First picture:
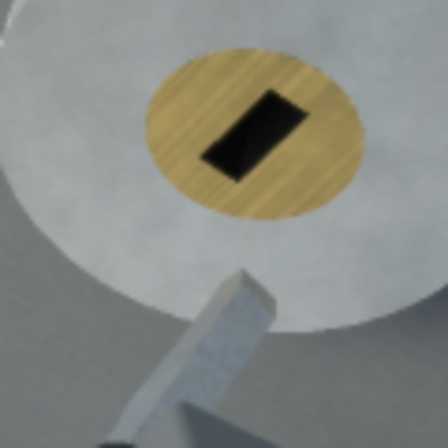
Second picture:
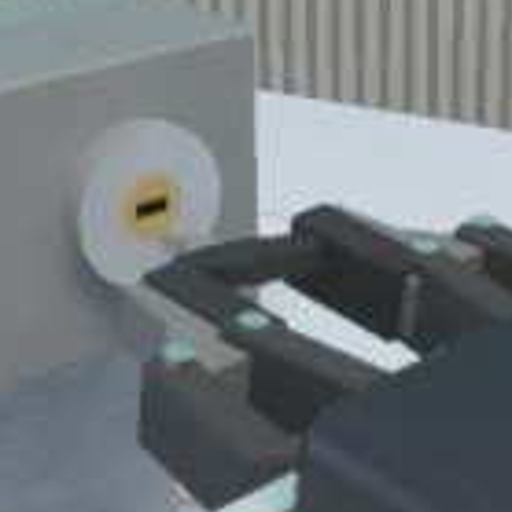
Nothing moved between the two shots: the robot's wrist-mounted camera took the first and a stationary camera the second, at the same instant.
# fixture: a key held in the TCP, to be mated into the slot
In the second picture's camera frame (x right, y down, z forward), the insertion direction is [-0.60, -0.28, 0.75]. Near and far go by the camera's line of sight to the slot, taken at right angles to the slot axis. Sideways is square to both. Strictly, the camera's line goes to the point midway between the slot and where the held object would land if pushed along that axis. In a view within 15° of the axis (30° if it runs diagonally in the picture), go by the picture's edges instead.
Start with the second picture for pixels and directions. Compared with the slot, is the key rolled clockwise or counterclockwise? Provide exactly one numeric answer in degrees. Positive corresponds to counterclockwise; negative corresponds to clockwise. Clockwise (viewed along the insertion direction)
-0.6
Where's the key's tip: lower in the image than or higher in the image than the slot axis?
Lower
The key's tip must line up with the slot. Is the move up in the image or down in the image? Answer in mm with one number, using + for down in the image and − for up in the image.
-4.2
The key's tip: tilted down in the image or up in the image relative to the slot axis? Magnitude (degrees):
Down, 4.5°
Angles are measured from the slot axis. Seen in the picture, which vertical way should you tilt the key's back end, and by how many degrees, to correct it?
Down, 4.5°
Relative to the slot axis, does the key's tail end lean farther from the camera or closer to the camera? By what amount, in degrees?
Closer, 18.7°
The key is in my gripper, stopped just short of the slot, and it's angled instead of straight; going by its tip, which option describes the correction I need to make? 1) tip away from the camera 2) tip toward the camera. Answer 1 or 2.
2
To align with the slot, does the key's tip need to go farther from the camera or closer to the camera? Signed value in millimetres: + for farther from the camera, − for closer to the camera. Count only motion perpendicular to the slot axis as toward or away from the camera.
+0.5
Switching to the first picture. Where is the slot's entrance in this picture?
[253, 136]
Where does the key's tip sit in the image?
[249, 290]
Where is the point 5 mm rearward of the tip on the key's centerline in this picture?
[210, 347]
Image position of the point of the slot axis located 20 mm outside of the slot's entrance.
[208, 376]
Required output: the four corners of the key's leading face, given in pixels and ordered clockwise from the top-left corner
[223, 281], [242, 267], [276, 299], [257, 313]
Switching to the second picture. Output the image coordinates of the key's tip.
[167, 240]
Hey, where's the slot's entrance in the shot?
[151, 207]
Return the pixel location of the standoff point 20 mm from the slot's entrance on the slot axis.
[217, 238]
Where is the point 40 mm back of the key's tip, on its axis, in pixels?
[256, 264]
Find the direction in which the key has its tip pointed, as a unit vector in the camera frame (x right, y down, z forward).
[-0.39, -0.09, 0.92]
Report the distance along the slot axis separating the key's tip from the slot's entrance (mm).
8.7 mm
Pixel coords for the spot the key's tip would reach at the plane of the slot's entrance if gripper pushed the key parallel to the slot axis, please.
[139, 227]
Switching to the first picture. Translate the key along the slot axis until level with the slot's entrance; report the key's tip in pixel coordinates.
[267, 191]
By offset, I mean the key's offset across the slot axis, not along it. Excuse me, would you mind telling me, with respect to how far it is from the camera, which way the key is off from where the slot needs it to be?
Too far from the camera
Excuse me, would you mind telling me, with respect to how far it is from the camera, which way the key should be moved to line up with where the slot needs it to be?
Nearer the camera
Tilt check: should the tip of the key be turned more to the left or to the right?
left
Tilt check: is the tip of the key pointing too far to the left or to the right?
right
